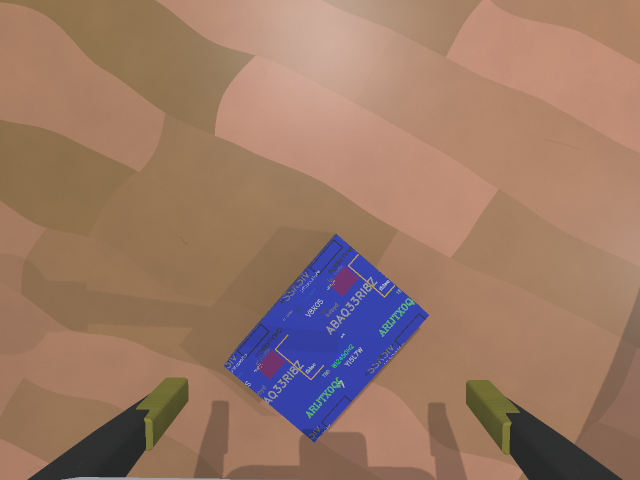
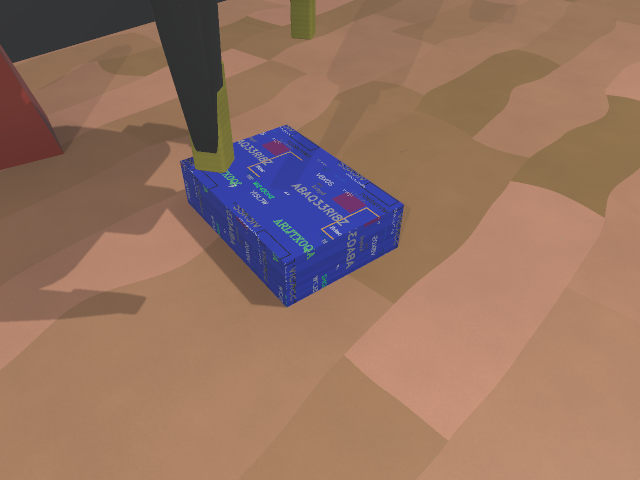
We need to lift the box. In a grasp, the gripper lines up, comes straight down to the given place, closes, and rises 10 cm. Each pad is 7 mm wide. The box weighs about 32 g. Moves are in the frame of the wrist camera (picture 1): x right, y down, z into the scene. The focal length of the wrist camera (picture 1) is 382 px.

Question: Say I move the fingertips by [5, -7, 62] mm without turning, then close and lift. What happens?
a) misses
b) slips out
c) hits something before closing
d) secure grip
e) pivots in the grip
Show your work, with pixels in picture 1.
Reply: Open fingertips: [236, 333] and [431, 334]
Their height above the table: 6 mm
Way in: clear.
The fingers overlap it by 19 mm from their tips.
Width at the pads: 78 mm
Once gripped, the pads press on it about 25° from head-on.
Weight: about 32 g
Center of mass: [325, 333], 2 mm horizontally from the middle of where it's gripped
The pads can hold that.
Answer: d

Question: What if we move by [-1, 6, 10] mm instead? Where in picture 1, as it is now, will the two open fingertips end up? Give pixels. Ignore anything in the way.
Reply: [194, 395] and [453, 397]

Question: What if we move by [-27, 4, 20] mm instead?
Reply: [142, 381] and [385, 383]

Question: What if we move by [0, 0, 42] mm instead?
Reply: [217, 357] and [433, 358]
